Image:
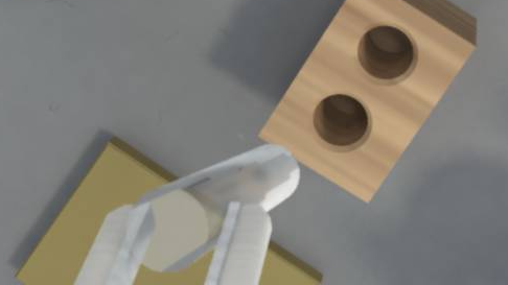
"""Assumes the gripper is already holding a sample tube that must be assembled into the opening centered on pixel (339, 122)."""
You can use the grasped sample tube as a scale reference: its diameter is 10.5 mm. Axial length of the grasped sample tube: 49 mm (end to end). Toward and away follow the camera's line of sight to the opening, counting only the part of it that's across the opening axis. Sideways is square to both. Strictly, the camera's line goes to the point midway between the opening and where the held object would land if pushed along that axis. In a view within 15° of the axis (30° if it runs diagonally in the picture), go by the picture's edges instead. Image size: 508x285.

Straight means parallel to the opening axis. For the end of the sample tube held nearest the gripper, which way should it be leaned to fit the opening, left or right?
right
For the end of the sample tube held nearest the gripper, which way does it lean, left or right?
left
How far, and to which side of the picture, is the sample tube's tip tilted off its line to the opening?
9° to the right
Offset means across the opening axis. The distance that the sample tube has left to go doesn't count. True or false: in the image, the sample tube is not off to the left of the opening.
False
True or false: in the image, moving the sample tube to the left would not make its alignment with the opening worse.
False
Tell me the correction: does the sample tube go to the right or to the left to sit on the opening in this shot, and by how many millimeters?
To the right, 7.8 millimeters
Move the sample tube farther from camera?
Yes
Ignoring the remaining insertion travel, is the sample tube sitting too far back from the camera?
No.
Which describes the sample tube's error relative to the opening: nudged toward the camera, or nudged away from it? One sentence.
It's nudged toward the camera.
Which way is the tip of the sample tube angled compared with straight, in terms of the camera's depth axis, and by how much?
Away from the camera, 14°
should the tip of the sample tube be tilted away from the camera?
no
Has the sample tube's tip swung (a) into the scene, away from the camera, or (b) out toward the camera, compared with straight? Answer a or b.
a
